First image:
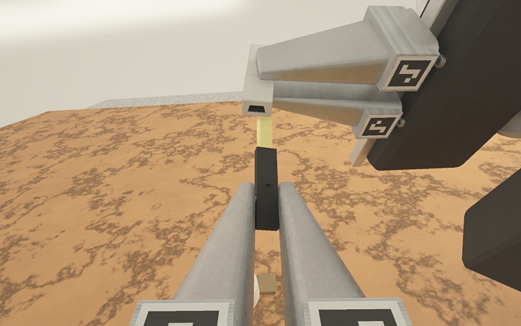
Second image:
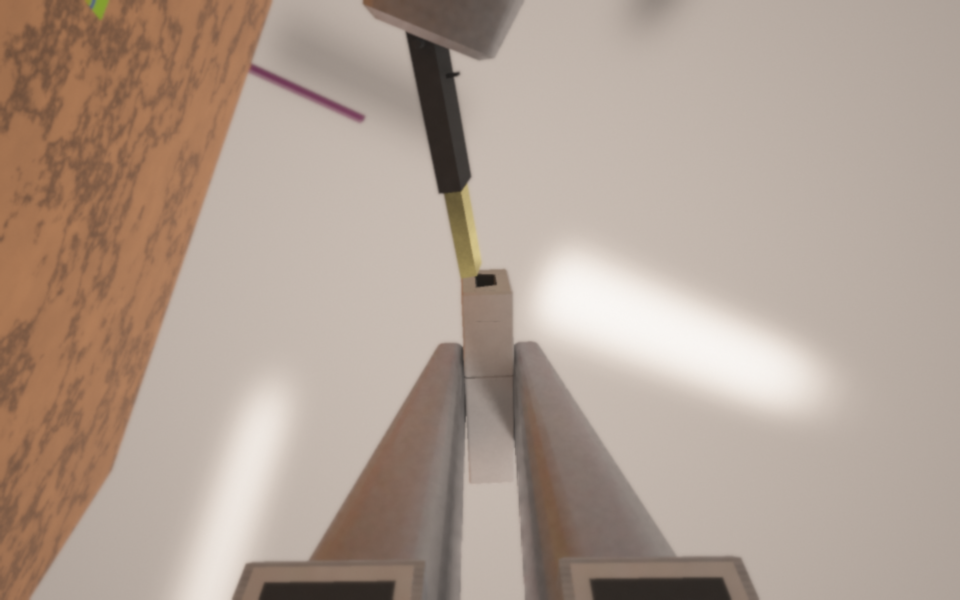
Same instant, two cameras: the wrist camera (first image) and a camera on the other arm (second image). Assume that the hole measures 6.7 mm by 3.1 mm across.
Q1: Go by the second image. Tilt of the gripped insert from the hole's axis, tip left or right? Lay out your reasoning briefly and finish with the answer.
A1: Tip at [471, 270]
30 mm back along its center line: [434, 72]
If it were straight, that would be at [464, 69]
The difference has a component of 29.7 px left
At about 7.18 px/mm, that's 29.7 / 7.18 = 4.1 mm
Its back end leans asin(4.1 / 30) = 8° that way, so its tip points right
So: right

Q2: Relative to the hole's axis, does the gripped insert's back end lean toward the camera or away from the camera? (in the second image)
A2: toward

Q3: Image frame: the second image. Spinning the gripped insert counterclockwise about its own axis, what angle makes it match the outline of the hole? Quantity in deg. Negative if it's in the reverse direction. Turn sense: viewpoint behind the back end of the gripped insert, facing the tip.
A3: 13

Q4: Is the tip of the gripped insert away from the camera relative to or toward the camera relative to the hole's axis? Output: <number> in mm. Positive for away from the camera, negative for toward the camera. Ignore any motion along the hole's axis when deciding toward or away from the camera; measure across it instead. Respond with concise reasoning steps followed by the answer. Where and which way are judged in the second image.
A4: The second image: tip at [471, 270], hole at [485, 279]
The first image: tip at [265, 119], hole at [256, 108]
Let g be the gap along the axis, d the offset away from the second image's camera, and s the offset to the right in the second image
s ≈ -2.2 mm
In the second image it looks 1.6 mm out along the axis: 0.94 g + 0.33 d = 1.6
In the first image it looks 3.8 mm across the axis (right is positive): -1.0 d - 0.04 s = 3.8
Solving: g = 3.0 mm, d = -3.7 mm
So: -3.7
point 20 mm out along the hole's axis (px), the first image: [252, 148]
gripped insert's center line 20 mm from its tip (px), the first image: [265, 163]
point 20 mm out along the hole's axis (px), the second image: [482, 159]
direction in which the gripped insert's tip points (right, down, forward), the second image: [0.17, 0.88, 0.45]
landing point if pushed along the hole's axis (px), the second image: [472, 287]
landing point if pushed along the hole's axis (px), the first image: [265, 113]

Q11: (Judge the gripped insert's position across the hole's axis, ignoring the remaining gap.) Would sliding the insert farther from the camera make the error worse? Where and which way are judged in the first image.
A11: Yes
